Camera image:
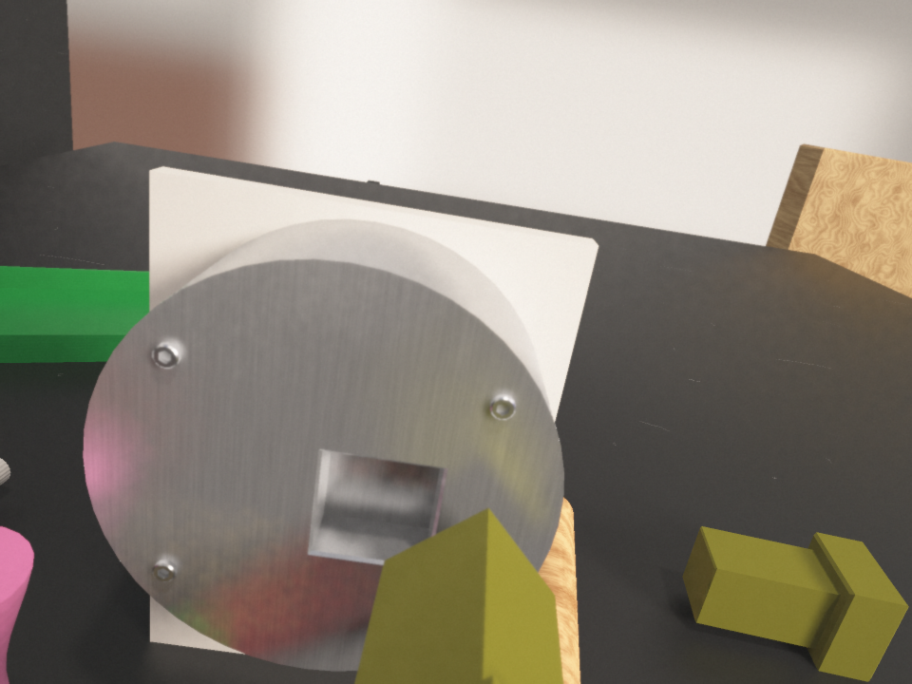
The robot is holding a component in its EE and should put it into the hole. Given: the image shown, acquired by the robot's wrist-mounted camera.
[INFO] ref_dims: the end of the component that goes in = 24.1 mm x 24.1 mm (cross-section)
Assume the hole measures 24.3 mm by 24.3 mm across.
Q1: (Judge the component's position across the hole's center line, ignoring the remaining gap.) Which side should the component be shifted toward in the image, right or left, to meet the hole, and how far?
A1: Left, 19.9 mm

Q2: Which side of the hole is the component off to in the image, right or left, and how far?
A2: Right, 19.9 mm

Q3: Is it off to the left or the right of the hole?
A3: right

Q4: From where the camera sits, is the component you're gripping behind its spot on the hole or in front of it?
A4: Behind

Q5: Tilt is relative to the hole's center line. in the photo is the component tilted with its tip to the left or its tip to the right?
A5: right

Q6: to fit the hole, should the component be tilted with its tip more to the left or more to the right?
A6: left

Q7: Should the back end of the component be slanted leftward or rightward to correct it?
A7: It should be slanted rightward.
